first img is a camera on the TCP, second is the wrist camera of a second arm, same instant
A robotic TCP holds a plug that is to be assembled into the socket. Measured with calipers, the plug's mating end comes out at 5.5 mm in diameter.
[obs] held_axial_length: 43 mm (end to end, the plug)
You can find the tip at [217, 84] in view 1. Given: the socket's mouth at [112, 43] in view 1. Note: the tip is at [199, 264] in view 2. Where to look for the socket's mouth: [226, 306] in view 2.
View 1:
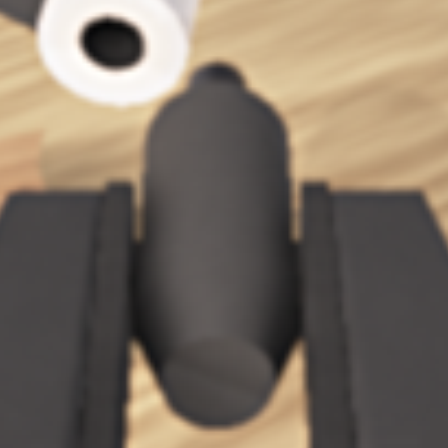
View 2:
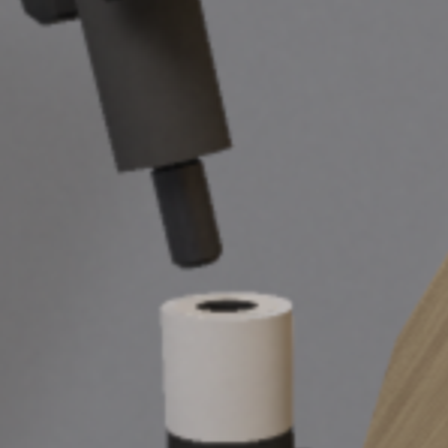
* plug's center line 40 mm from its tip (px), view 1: [217, 358]
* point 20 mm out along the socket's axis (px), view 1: [72, 190]
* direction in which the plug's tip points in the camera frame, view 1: [-0.08, -0.50, 0.86]
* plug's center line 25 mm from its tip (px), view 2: [142, 17]
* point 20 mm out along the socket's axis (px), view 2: [220, 96]
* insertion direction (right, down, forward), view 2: [0.01, 0.95, 0.31]
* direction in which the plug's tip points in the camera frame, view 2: [0.20, 0.94, 0.29]
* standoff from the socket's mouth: 3 mm
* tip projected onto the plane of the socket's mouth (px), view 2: [200, 288]
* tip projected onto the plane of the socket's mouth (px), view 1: [220, 67]
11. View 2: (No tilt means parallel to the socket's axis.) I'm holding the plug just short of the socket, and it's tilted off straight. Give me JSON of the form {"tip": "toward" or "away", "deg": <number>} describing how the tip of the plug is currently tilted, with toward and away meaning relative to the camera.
{"tip": "toward", "deg": 2}
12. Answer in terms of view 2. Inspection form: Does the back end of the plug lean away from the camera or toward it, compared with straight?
The back end leans 2° away from the camera.
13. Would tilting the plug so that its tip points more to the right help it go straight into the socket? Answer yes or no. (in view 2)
no
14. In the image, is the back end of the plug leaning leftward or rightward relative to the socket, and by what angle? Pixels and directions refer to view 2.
Leftward, 11°
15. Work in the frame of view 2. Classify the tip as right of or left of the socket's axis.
left
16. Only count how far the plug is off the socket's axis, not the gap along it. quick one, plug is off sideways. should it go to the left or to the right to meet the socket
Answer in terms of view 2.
to the right
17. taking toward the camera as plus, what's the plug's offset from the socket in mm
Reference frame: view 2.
-9 mm
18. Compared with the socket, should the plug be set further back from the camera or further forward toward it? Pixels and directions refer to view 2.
Further forward
